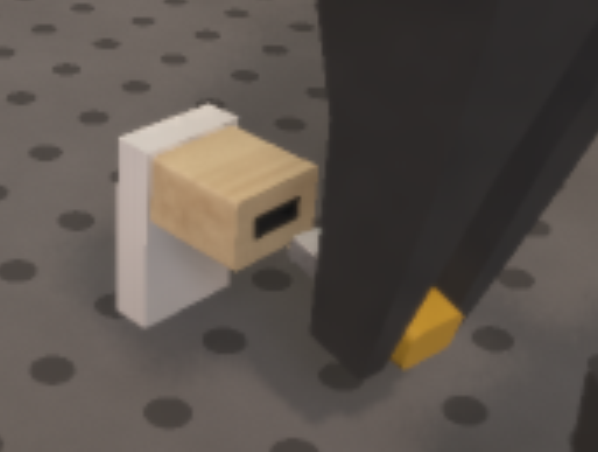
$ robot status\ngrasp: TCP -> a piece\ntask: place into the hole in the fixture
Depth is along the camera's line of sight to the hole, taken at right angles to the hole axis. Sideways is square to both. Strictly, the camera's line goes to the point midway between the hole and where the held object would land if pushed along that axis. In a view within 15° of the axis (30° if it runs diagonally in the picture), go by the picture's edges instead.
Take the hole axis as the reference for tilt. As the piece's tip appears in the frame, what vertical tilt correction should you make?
Tip tilted down
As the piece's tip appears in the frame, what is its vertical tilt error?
Tip tilted up
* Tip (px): [312, 237]
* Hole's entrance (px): [276, 218]
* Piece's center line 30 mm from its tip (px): [429, 339]
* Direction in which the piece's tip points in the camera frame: [-0.62, -0.47, 0.62]
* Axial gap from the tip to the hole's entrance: 8.9 mm
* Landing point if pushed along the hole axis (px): [276, 218]
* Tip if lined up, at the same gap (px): [313, 236]
